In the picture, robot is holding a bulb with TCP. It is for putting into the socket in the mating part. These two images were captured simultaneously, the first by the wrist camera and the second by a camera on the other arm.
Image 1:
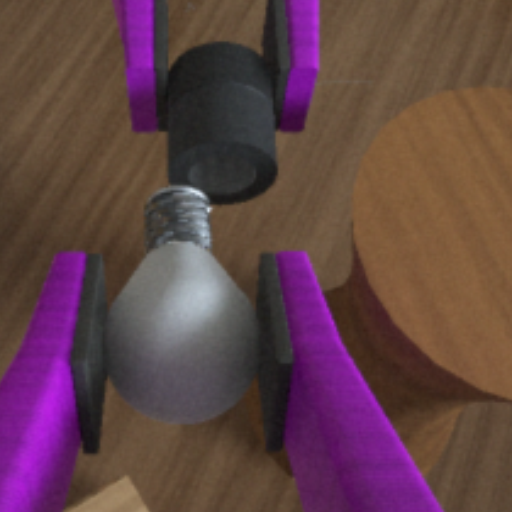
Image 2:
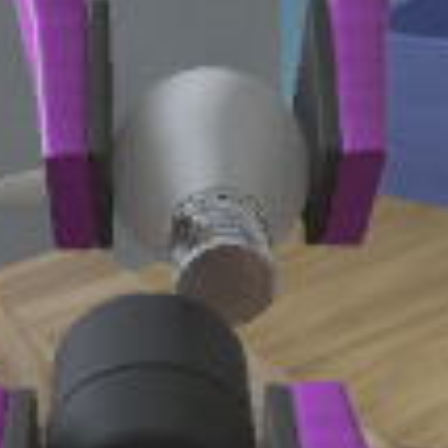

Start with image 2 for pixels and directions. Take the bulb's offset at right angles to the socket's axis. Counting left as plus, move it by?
9.0 mm
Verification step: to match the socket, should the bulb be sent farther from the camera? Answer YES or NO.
YES
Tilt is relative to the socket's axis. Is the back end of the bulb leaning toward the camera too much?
Yes
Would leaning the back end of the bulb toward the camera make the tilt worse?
Yes
